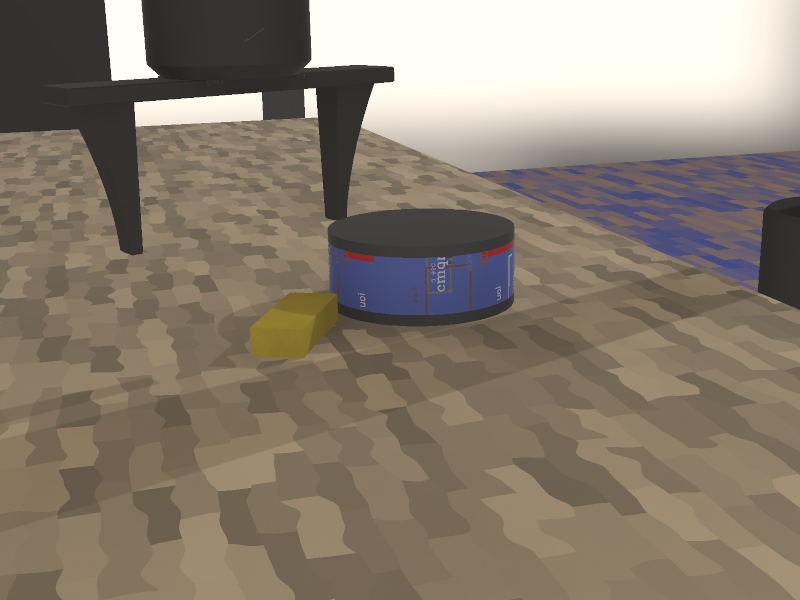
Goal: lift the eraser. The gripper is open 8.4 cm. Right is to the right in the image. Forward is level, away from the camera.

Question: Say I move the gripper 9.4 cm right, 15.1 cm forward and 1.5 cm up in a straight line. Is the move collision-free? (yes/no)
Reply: yes
